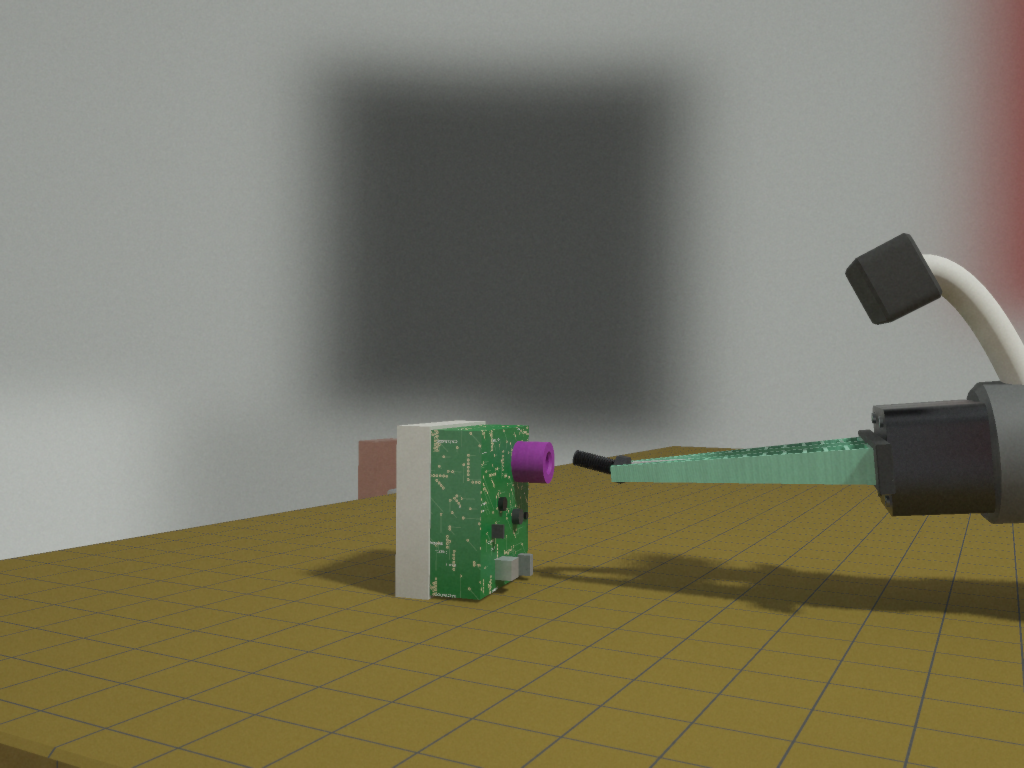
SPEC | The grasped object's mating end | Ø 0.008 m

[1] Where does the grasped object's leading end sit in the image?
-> (575, 457)
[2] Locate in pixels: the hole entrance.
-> (548, 462)
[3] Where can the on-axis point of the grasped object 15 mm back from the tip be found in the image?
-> (604, 464)
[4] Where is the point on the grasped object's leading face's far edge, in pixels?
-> (578, 457)
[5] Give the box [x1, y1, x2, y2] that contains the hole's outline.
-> [546, 453, 551, 471]
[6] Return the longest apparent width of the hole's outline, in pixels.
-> 18 px
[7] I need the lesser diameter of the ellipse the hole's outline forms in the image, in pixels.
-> 5 px
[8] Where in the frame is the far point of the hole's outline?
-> (551, 462)
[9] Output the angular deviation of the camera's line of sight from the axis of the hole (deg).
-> 73.5°
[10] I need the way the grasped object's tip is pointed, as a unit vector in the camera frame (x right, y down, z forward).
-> [-0.89, -0.21, 0.41]
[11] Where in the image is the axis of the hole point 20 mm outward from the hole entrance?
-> (588, 464)
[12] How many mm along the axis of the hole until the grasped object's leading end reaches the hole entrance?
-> 12 mm
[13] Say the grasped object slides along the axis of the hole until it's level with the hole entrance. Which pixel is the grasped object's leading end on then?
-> (551, 456)
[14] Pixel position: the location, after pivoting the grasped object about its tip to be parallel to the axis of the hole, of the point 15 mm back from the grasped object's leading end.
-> (605, 458)
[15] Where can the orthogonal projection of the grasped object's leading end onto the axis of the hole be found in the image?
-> (572, 463)
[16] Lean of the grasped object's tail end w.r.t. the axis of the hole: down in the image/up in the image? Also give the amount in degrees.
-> Down, 12.0°
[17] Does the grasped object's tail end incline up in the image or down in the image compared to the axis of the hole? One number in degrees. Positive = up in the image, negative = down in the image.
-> -12.0
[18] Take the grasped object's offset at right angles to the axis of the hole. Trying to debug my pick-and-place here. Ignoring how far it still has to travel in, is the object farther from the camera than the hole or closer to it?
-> Farther
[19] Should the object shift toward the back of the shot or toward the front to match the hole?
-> Toward the front
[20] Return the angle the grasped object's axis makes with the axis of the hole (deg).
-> 13.1°
